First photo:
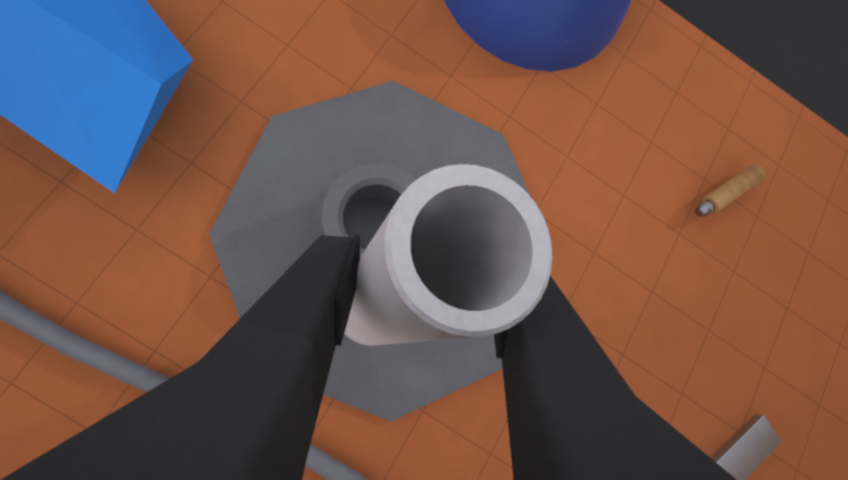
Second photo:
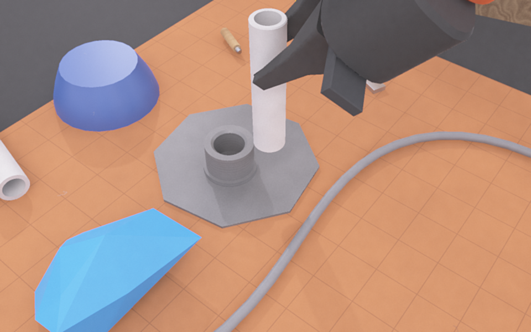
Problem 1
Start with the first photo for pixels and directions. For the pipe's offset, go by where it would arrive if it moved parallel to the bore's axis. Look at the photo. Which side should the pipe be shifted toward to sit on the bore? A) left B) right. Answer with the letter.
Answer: B
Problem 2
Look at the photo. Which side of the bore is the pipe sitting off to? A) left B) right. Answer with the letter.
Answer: A
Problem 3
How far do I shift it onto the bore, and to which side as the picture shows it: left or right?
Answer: 2.2 mm to the right
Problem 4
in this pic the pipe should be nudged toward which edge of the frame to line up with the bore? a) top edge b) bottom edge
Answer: a
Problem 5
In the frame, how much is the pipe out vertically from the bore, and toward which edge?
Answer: 26.4 mm, toward the bottom edge
